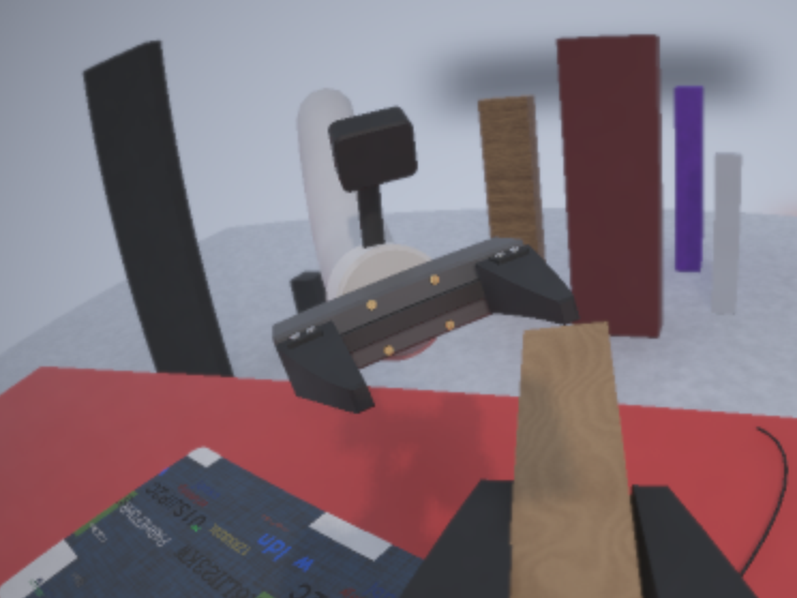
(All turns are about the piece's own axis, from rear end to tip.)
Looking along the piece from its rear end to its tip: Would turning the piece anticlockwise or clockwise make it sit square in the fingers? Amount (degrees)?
10.3° clockwise
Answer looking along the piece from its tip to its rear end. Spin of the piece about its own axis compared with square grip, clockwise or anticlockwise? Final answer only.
clockwise
